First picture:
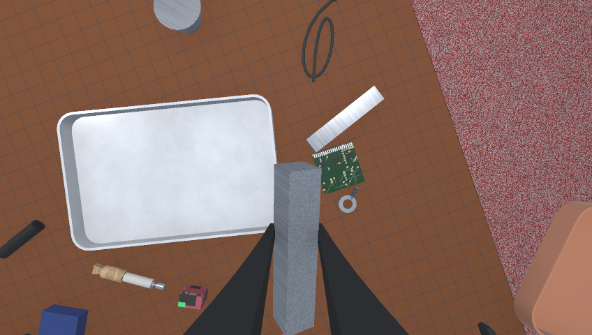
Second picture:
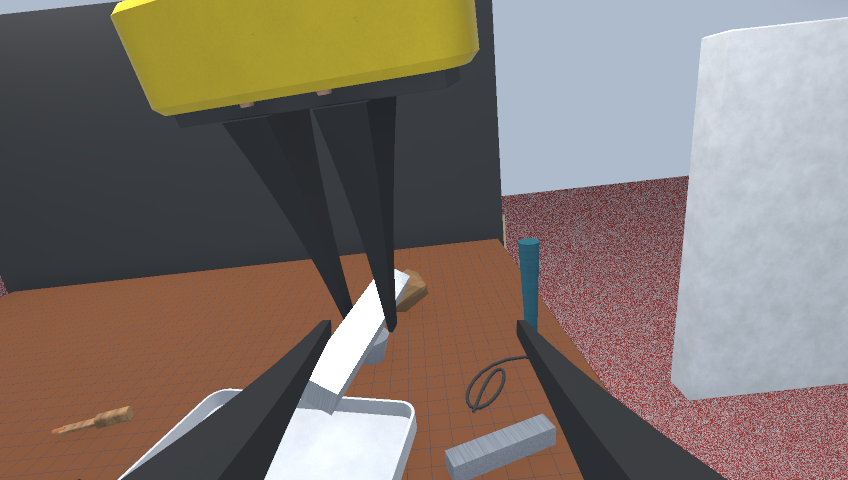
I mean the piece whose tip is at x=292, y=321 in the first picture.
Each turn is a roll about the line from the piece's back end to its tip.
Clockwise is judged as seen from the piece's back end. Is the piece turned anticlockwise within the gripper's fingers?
Yes
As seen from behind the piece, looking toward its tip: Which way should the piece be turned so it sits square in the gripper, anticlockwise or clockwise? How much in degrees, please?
28° clockwise
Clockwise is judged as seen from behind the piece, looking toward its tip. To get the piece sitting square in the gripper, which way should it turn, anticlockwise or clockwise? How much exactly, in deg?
28° clockwise
